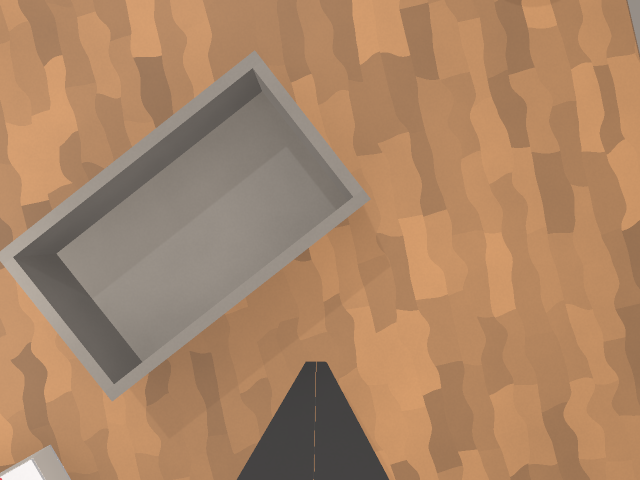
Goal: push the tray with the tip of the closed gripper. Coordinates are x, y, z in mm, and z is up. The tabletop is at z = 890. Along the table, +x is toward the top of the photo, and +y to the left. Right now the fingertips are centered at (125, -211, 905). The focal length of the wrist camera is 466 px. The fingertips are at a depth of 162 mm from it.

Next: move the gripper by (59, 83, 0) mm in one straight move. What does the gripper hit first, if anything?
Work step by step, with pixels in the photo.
Path of the gripper's tip: (315, 379) to (75, 209)
Height above the table: 15 mm to 15 mm
After 31 mm, a finger hits the tray at (230, 308).
Answer: The tray
